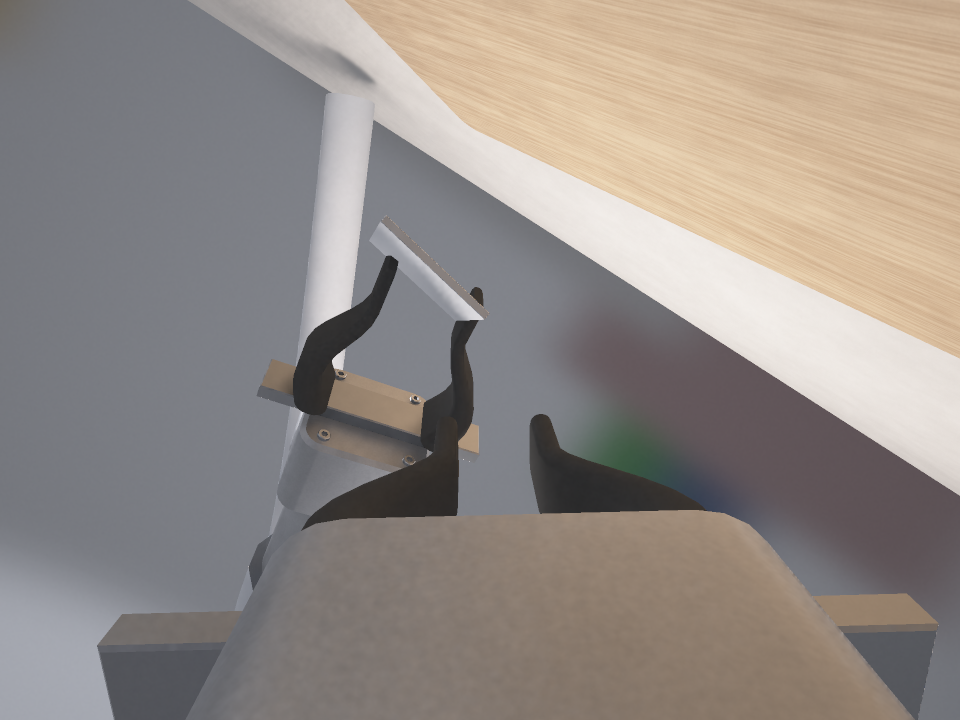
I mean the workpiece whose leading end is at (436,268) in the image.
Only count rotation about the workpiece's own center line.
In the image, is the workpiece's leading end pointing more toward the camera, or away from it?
toward
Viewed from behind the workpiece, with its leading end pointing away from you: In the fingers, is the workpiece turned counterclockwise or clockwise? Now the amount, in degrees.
22.6° counterclockwise
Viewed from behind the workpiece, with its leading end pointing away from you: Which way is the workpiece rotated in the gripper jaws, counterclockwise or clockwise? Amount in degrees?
22.6° counterclockwise
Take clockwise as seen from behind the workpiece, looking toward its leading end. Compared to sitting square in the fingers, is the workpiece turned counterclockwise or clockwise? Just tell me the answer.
counterclockwise
